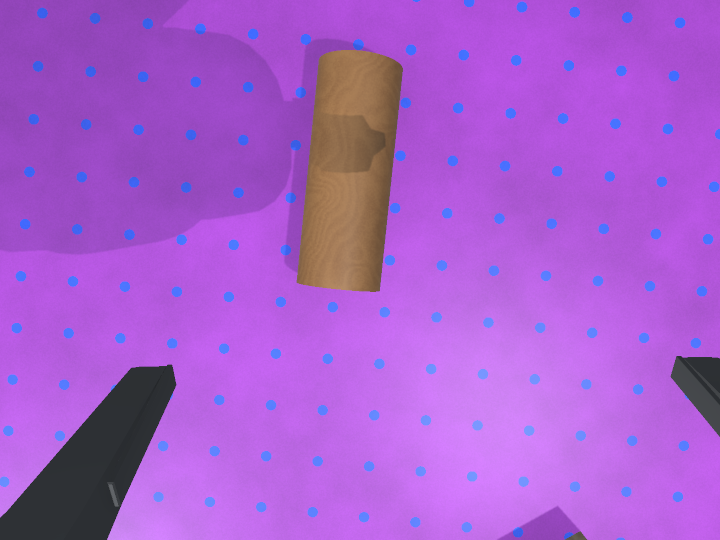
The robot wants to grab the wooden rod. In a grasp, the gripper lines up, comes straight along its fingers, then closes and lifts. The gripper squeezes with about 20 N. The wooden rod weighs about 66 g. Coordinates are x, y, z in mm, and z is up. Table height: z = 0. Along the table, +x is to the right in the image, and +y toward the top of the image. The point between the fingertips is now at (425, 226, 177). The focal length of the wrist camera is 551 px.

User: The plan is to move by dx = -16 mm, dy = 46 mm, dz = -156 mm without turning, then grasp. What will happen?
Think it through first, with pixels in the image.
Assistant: Open fingertips: (256, 195) and (440, 192)
Their height above the table: 21 mm
Way in: clear.
The fingers overlap it by 19 mm from their tips.
Width at the pads: 37 mm
Once gripped, the pads press on it about 10° from head-on.
Weight: about 66 g
Center of mass: (349, 177)
The pads can hold that.
Answer: It's held firmly, and lifts cleanly.

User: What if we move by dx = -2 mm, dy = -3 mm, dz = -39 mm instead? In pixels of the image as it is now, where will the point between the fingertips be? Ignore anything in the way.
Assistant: (395, 349)

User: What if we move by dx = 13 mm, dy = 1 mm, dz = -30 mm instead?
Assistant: (464, 337)
